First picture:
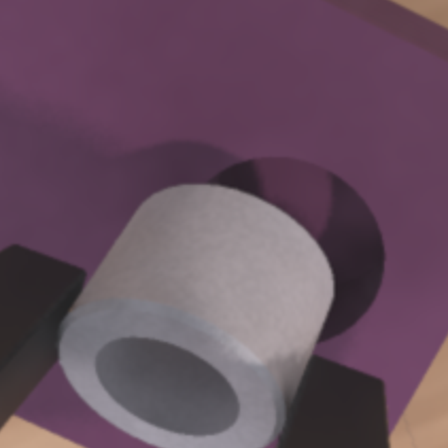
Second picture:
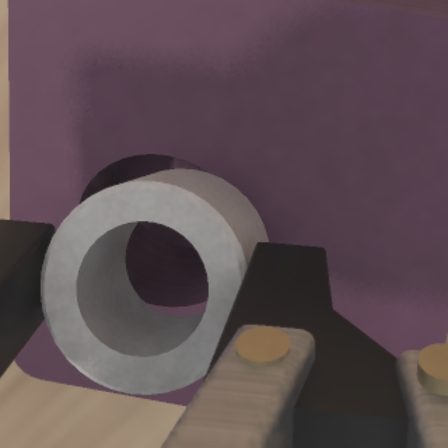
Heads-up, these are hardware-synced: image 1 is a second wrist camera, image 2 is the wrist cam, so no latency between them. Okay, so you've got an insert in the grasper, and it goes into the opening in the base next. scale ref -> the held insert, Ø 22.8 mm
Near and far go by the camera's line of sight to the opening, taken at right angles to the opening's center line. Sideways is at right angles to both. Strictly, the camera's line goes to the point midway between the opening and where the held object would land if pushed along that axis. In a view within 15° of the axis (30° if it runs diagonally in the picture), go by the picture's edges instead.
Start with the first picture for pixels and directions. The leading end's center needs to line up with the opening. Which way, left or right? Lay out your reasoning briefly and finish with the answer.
Leading end at (230, 266), opening at (281, 254)
Gap along the axis ≈ 5.8 mm
Pushed straight in, it lands at (244, 243)
Its miss has a component of 38.0 px left
Scale that way ≈ 8.91 px/mm
Offset = 38.0 / 8.91 = 4.3 mm
Answer: right

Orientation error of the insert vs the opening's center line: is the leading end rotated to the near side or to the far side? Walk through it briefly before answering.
If it were straight, the insert would be seen about 30° from end-on
It's seen about 52° from end-on
Its tail end leans 52 - 30 = 22° to the far side, so its leading end points to the near side
Answer: near side
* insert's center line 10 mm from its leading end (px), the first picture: (192, 338)
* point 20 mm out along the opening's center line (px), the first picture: (234, 348)
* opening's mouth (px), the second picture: (162, 233)
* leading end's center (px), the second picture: (181, 259)
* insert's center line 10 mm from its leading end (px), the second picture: (158, 276)
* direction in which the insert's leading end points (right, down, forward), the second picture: [0.05, 0.04, 1.00]
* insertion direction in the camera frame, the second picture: [0.09, -0.34, 0.94]
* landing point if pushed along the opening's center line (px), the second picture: (193, 234)

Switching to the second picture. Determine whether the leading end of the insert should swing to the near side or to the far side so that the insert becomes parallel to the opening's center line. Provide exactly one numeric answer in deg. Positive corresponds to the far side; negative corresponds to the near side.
-20

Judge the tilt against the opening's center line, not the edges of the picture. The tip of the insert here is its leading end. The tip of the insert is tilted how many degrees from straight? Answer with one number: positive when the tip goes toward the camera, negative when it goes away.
-20°

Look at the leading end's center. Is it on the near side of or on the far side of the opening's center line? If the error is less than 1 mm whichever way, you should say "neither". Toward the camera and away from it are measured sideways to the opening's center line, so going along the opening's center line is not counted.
near side

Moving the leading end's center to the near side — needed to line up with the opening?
no

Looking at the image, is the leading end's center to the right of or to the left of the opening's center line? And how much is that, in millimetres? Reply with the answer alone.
3.8 mm right

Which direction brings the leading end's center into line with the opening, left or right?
left
